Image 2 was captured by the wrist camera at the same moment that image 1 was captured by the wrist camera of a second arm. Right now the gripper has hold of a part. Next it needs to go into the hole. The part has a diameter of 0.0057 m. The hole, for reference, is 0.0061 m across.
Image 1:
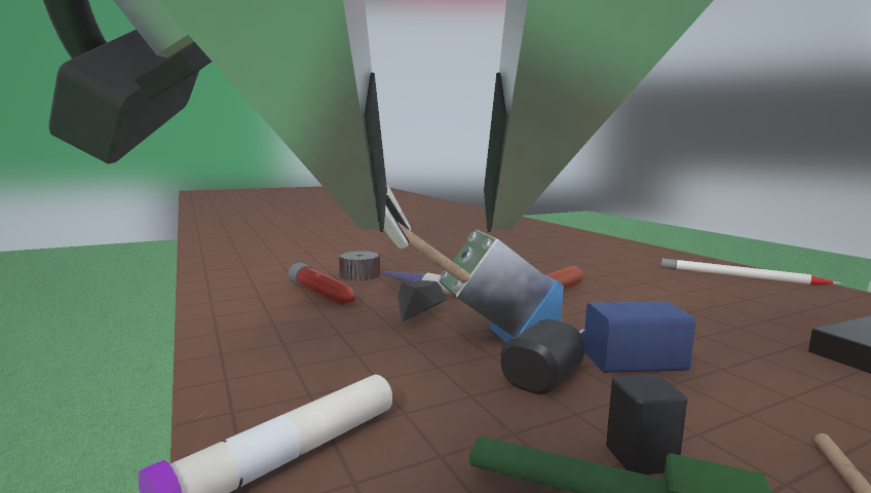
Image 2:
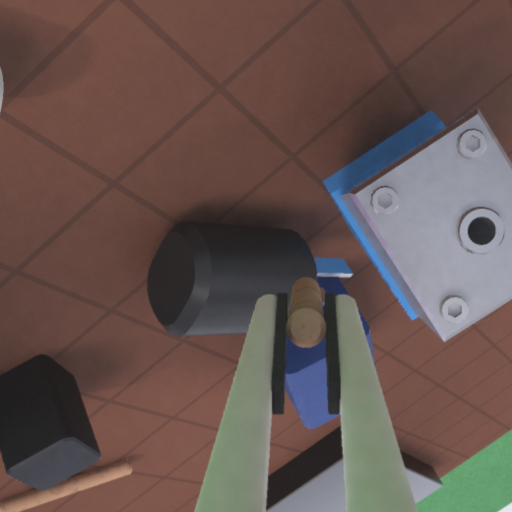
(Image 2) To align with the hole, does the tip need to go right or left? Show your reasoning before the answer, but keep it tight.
Tip at (306, 290), hole at (481, 230)
Gap along the axis ≈ 7.3 mm
Pushed straight in, it lands at (306, 286)
Its miss has a component of 174.9 px left
Scale that way ≈ 4.66 px/mm
Offset = 174.9 / 4.66 = 37.5 mm
Final answer: Right
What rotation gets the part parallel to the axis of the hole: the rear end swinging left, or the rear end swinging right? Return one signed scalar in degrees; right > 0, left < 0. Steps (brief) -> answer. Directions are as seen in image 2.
Tip at (306, 290)
30 mm back along its center line: (306, 311)
If it were straight, that would be at (306, 311)
The difference has a component of 0.0 px right
At about 6.05 px/mm, that's 0.0 / 6.05 = 0.0 mm
Its rear end leans asin(0.0 / 30) = 0° that way
Final answer: 0
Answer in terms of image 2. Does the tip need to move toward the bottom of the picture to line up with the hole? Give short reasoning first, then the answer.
Tip at (306, 290), hole at (481, 230)
Gap along the axis ≈ 7.3 mm
Pushed straight in, it lands at (306, 286)
Its miss has a component of 55.7 px toward the bottom of the picture
Scale that way ≈ 4.66 px/mm
Offset = 55.7 / 4.66 = 12.0 mm
Final answer: No
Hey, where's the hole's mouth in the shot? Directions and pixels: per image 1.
(464, 253)
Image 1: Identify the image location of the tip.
(467, 279)
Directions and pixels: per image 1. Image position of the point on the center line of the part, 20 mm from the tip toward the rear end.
(436, 257)
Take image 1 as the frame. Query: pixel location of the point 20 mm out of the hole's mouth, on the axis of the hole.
(438, 234)
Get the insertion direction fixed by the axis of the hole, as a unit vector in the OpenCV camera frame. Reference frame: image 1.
[0.76, 0.55, 0.35]
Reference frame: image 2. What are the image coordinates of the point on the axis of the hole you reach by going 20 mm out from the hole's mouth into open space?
(507, 234)
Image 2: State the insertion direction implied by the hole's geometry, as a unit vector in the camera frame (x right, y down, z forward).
[0.00, -0.12, 0.99]
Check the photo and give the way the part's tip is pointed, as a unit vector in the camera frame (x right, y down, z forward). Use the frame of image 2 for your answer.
[0.00, -0.12, 0.99]
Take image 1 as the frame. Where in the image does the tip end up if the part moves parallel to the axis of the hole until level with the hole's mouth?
(477, 286)
